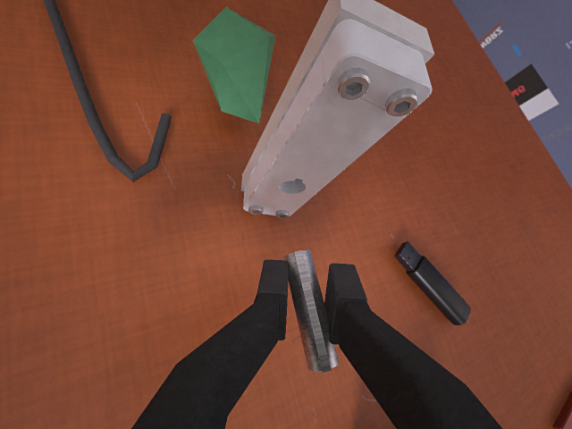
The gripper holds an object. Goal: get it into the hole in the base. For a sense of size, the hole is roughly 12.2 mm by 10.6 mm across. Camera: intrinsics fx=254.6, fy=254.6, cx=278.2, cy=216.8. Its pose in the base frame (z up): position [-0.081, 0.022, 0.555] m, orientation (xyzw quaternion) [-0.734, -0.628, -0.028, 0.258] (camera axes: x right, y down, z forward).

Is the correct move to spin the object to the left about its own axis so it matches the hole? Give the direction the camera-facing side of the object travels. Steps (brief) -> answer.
Across its leading end, its midline runs from [283, 257] to [310, 250]
Matched to the hole, that would run from [284, 256] to [309, 252]
So it's rolled about 23° to the left
So: No
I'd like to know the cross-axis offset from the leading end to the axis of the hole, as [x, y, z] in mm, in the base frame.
[-0.4, -1.6, 0.0]
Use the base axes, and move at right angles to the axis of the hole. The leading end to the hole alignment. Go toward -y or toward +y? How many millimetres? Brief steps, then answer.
Move to the right ≈ -1.4 mm, along [0.22, 0.88, 0.42]
Move further from the camera ≈ -0.7 mm, along [0.10, 0.41, -0.91]
y: -1.4 × 0.88 + -0.7 × 0.41 = -1.5 mm
So: -y, 1.5 mm
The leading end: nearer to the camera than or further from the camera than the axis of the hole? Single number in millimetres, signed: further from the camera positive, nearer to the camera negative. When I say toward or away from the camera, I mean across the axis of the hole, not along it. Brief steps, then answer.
Leading end at [297, 254], hole at [292, 187]
Gap along the axis ≈ 26.3 mm
Pushed straight in, it lands at [296, 188]
Its miss has a component of 0.9 px further from the camera
Scale that way ≈ 1.22 px/mm
Offset = 0.9 / 1.22 = 0.7 mm
So: 0.7
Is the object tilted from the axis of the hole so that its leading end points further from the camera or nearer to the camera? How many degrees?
Nearer, 6°
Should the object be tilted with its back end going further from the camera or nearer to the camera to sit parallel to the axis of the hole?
Nearer
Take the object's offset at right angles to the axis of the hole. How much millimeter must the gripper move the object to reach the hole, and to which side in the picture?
1.4 mm to the left
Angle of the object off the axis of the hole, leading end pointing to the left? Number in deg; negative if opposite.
13
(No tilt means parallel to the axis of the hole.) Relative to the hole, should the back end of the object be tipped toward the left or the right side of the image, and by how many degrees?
Toward the left side, 13 degrees
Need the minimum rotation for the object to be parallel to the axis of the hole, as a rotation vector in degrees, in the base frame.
[0, 0, -14]
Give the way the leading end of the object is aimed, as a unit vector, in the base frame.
[-1.00, -0.01, 0.00]
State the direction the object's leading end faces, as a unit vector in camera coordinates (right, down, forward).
[-0.21, -0.94, 0.28]
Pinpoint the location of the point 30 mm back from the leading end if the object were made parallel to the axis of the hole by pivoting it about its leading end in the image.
[298, 348]
